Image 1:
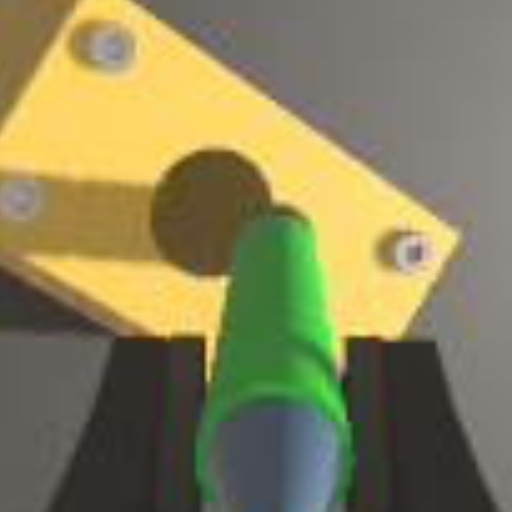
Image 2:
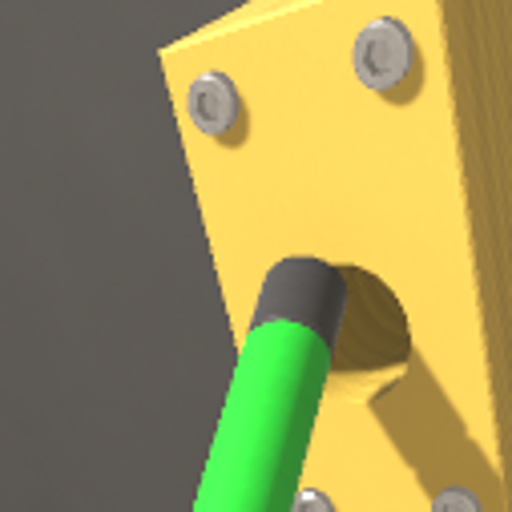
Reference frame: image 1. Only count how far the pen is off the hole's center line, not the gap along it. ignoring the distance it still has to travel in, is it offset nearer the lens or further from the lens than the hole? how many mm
further from the lens, 6.9 mm
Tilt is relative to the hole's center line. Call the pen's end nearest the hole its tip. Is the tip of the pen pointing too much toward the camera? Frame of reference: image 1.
No
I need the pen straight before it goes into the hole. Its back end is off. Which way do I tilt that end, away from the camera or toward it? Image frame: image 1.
Away from the camera.
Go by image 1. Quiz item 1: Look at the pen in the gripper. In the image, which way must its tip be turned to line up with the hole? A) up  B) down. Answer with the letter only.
B
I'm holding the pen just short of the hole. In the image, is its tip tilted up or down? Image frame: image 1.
Up
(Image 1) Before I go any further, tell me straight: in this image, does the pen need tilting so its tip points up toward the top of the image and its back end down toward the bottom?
No
